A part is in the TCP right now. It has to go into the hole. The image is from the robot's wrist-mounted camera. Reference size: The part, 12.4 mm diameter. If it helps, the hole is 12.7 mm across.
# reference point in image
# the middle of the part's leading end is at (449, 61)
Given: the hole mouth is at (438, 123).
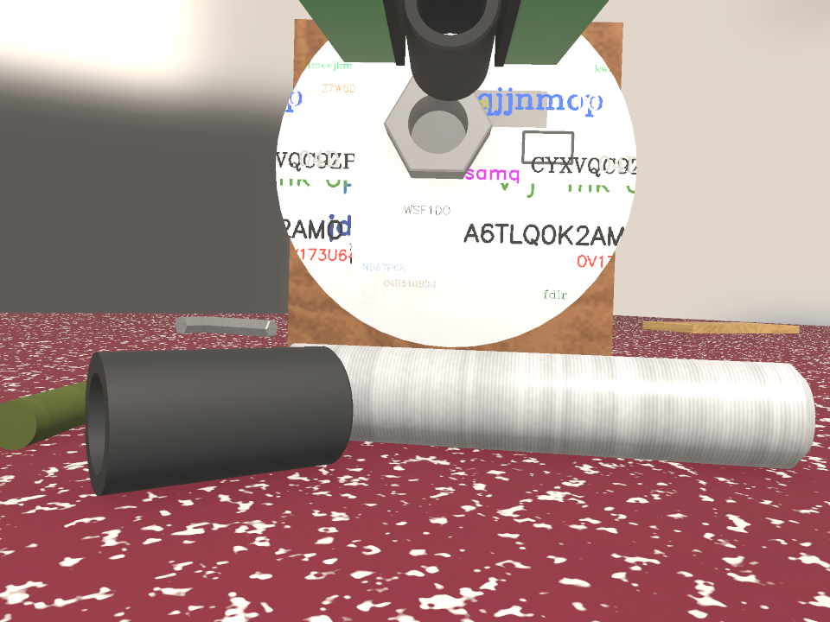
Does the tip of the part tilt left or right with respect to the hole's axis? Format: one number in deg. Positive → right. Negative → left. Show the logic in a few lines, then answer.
Tip at (449, 61)
20 mm back along its center line: (451, 6)
If it were straight, that would be at (451, 6)
The difference has a component of 0.0 px right
At about 7.91 px/mm, that's 0.0 / 7.91 = 0.0 mm
Its back end leans asin(0.0 / 20) = 0° that way
Answer: 0

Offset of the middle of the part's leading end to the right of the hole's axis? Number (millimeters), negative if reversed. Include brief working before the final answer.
Tip at (449, 61), hole at (438, 123)
Gap along the axis ≈ 36.1 mm
Pushed straight in, it lands at (448, 121)
Its miss has a component of 10.0 px right
Scale that way ≈ 4.75 px/mm
Offset = 10.0 / 4.75 = 2.1 mm
Answer: 2.1

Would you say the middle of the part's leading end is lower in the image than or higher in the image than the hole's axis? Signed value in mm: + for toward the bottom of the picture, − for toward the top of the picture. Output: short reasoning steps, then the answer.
Tip at (449, 61), hole at (438, 123)
Gap along the axis ≈ 36.1 mm
Pushed straight in, it lands at (448, 121)
Its miss has a component of 2.4 px toward the top of the picture
Scale that way ≈ 4.77 px/mm
Offset = 2.4 / 4.77 = 0.5 mm
Answer: -0.5
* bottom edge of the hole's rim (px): (437, 153)
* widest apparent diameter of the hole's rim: 61 px
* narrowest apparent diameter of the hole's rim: 59 px
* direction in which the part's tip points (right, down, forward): [0.04, -0.03, 1.00]
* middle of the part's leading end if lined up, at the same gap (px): (436, 65)
